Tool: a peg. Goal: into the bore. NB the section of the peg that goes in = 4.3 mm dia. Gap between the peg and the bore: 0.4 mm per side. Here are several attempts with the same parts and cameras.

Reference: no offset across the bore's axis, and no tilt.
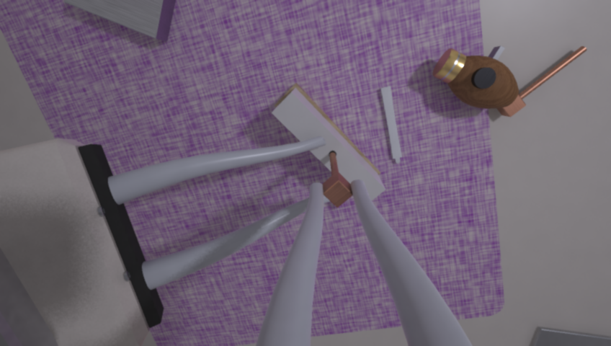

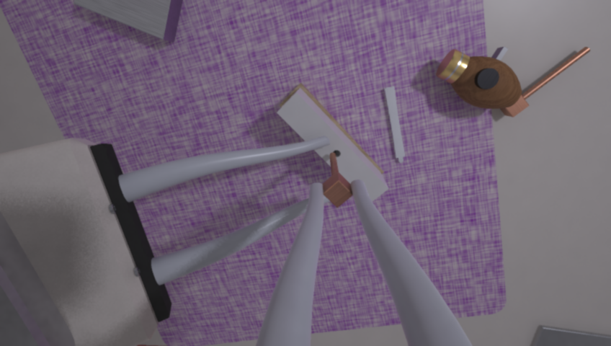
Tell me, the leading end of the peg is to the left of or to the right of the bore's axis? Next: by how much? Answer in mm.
3 mm left

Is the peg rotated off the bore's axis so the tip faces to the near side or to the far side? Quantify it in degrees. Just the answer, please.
0 degrees

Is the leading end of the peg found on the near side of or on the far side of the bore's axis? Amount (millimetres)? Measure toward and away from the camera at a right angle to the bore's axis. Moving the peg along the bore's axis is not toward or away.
1 mm to the near side
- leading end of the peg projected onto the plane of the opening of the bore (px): (332, 153)

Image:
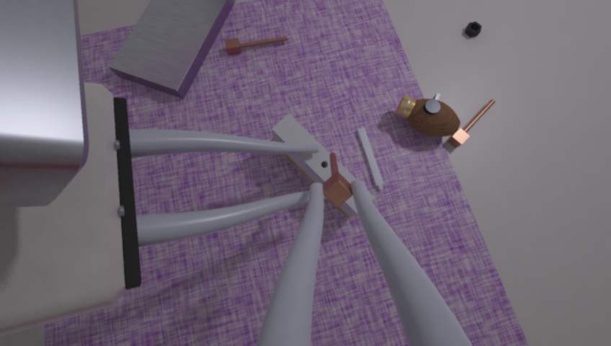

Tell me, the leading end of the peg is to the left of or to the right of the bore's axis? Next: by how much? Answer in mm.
2 mm right

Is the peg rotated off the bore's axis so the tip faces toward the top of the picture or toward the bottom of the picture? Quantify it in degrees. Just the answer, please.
32 degrees up

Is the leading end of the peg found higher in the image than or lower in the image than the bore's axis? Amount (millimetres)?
0 mm
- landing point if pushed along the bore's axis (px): (327, 163)

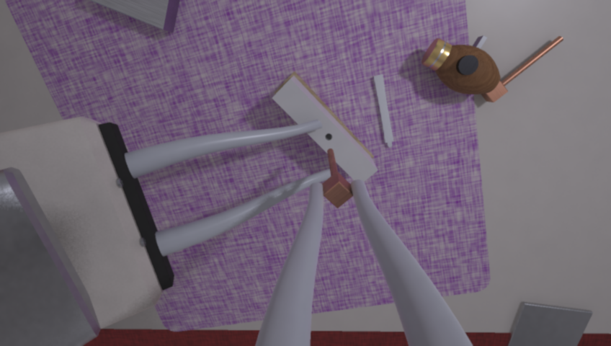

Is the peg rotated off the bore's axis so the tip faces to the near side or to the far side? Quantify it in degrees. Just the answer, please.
3 degrees to the near side

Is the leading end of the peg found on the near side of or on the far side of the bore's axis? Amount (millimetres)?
4 mm to the far side
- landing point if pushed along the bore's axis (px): (329, 142)
